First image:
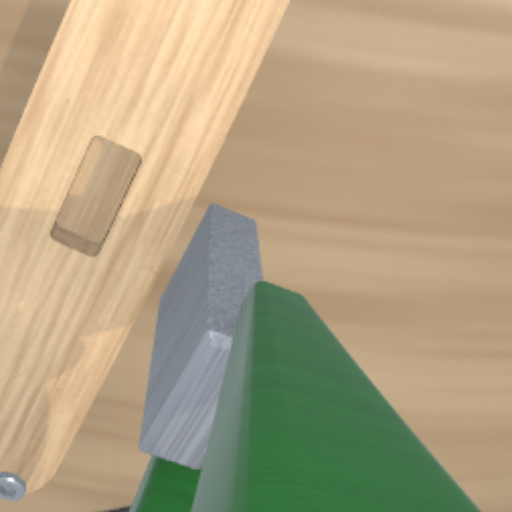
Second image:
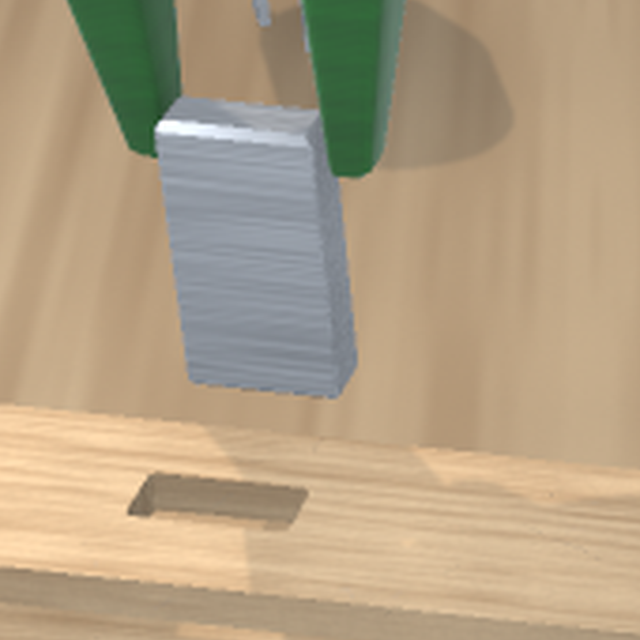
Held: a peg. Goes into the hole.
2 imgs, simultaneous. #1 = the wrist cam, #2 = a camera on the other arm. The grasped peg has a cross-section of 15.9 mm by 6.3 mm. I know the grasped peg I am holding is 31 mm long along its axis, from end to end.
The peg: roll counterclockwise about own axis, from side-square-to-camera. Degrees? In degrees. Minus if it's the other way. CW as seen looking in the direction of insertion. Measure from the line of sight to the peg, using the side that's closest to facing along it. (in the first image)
-23

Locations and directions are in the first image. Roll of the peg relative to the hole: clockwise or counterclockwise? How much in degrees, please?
Clockwise, 1°

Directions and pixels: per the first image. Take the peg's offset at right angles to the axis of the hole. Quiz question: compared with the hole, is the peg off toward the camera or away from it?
Away from it

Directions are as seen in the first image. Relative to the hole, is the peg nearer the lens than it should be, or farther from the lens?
Farther

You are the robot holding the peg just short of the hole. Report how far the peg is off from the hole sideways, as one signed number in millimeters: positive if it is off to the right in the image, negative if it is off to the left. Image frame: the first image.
+15.4 mm

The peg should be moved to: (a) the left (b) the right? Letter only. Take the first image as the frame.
a
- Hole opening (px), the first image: [94, 198]
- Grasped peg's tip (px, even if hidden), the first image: [207, 260]
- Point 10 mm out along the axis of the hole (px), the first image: [81, 229]
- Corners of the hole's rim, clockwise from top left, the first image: [94, 132], [144, 155], [96, 259], [47, 237]
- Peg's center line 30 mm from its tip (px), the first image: [203, 401]
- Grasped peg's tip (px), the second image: [274, 378]
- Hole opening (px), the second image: [218, 501]
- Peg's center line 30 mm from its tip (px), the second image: [244, 127]
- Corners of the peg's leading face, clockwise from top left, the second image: [214, 356], [351, 371], [335, 400], [196, 385]
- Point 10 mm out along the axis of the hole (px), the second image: [207, 419]
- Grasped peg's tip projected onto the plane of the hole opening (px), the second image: [277, 406]
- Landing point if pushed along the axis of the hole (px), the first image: [207, 248]
